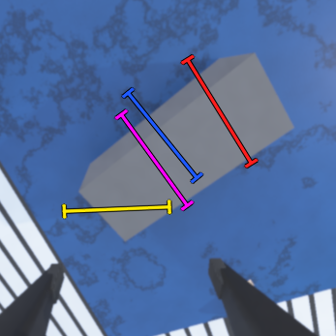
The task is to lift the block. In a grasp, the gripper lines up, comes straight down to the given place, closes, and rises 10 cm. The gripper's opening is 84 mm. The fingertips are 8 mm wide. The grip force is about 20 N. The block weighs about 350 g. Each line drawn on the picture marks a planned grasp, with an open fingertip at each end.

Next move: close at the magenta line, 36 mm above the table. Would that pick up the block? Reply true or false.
true
